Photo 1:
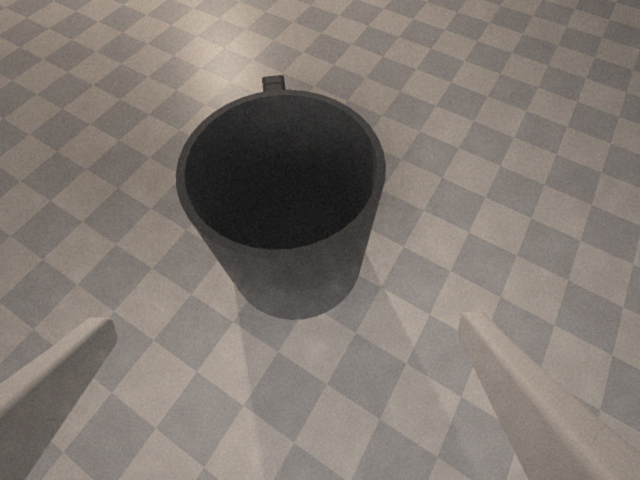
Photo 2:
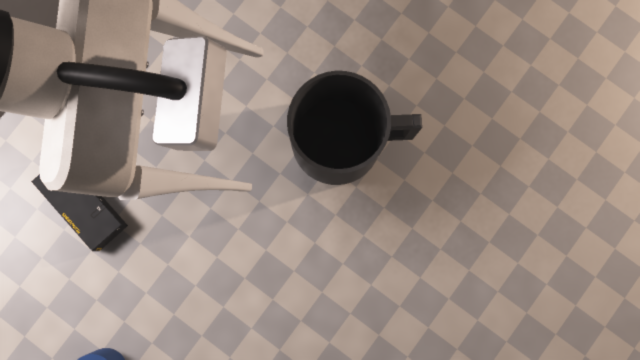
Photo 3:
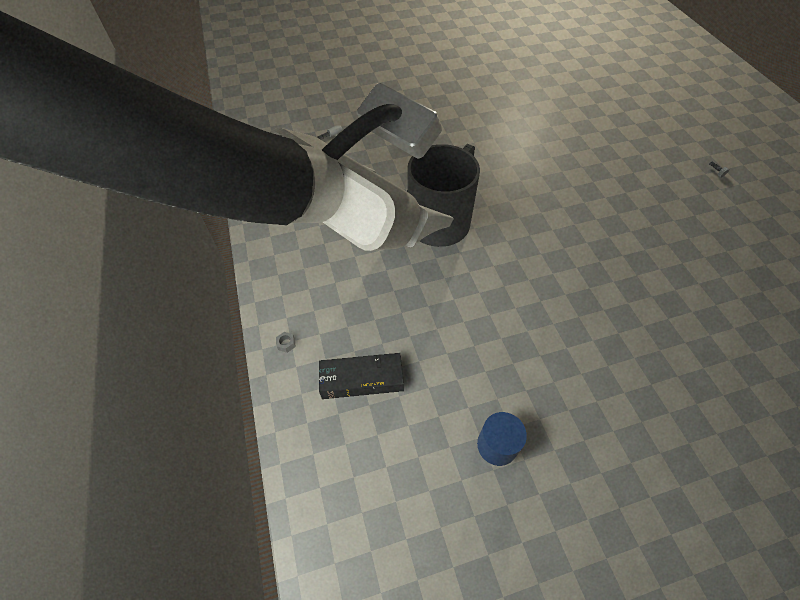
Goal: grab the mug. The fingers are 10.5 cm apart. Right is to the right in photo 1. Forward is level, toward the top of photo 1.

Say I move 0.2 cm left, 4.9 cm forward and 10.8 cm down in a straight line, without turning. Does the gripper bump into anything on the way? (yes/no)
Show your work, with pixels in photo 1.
Path of the gripper's tip: (287, 326) to (301, 286)
Height above the table: 10.1 cm to -0.8 cm
After 10.7 cm, a finger hits the table at (387, 292).
Answer: yes
